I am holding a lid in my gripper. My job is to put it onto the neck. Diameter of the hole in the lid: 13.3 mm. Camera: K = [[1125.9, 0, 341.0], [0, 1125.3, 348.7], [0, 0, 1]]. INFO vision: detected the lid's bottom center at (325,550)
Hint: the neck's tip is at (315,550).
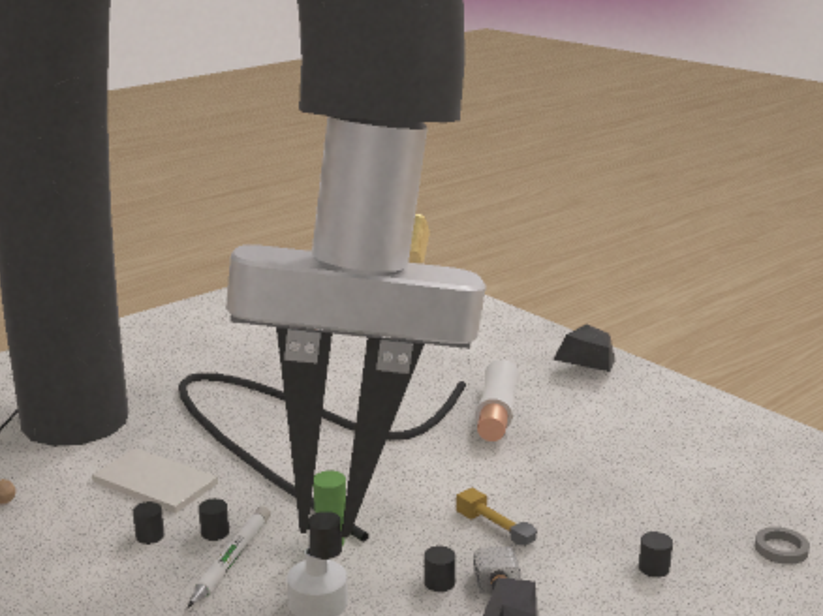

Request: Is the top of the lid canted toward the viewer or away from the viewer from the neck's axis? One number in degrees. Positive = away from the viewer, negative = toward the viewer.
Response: 0.0
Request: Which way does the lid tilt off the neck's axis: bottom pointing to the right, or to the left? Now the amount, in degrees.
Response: 0.0°
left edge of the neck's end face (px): (304,551)
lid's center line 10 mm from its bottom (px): (325,535)
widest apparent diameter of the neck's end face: 22 px
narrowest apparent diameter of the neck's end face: 13 px
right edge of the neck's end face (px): (326,550)
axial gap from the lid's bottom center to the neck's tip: 0.1 mm
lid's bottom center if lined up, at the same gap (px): (315,550)
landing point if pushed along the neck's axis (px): (325,550)
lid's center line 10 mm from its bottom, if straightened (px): (325,535)
